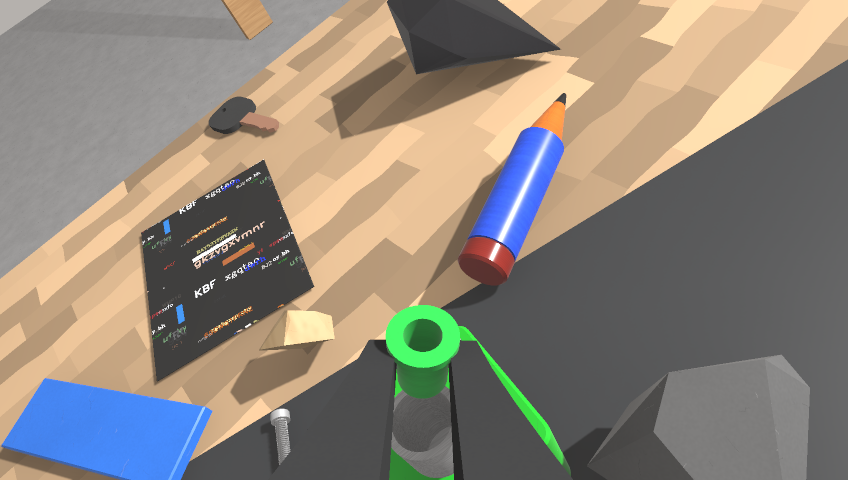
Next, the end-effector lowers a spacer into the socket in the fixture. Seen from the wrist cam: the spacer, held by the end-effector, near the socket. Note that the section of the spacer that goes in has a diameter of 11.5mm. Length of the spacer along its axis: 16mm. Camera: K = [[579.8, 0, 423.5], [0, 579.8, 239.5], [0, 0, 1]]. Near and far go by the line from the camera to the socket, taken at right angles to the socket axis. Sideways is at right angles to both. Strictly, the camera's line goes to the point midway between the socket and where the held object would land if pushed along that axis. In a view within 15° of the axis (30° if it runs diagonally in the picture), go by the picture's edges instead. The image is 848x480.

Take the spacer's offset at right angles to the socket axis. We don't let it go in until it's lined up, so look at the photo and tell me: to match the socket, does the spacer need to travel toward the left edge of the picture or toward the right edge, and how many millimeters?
Toward the left edge, 6.4 mm

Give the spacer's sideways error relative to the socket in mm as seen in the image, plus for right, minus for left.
+6.4 mm

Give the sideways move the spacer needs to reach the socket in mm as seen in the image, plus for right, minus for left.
-6.4 mm

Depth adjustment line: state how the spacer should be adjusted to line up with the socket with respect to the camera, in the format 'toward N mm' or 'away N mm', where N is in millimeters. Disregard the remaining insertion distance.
toward 6.7 mm

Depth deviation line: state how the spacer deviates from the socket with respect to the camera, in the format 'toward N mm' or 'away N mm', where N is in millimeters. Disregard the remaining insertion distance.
away 6.7 mm

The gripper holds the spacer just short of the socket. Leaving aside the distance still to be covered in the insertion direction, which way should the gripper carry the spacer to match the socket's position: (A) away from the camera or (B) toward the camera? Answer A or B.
B

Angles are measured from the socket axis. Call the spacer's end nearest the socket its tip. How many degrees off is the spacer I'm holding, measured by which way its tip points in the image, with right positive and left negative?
-19°

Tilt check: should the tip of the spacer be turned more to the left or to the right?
right

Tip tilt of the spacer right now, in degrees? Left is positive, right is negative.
+19°
